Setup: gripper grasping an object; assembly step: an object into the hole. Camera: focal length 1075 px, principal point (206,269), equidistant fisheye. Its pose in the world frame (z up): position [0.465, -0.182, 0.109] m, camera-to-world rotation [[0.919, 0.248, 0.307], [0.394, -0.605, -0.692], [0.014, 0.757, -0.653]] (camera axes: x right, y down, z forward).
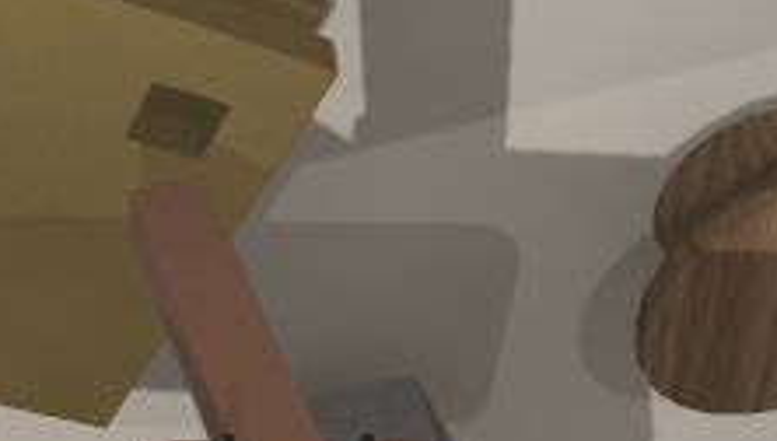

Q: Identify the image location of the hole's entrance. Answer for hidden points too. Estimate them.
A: (177,123)
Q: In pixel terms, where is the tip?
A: (163,203)
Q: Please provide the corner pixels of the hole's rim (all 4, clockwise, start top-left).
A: (154,82), (231,106), (199,161), (124,139)
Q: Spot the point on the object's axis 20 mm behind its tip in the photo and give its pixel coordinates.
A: (227,354)
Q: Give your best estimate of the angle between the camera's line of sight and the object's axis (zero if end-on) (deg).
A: 54
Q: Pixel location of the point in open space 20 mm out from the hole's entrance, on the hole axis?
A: (176,257)
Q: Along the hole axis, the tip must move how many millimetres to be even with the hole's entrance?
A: 8.6 mm
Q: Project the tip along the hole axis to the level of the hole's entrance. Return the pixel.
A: (164,150)
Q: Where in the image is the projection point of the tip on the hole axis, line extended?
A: (176,176)
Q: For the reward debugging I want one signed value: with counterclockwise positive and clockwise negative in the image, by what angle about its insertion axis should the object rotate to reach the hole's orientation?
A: -21°
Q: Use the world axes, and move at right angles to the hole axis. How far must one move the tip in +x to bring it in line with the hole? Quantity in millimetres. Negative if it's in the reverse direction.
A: -0.2
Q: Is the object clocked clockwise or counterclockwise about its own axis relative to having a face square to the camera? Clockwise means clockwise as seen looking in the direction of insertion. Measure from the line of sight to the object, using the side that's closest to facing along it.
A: clockwise
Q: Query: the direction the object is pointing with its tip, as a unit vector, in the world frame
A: [-0.35, -0.02, -0.94]
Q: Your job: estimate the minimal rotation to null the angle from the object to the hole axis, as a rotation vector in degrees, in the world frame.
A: [1, -20, 0]
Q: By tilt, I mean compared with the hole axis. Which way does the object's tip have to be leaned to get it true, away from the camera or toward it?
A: Away
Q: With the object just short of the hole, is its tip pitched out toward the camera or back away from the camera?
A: Out toward the camera
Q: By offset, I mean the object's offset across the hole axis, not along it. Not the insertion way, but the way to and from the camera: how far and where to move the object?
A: 4.1 mm closer to the camera
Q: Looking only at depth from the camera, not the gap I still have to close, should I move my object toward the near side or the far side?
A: Toward the near side.
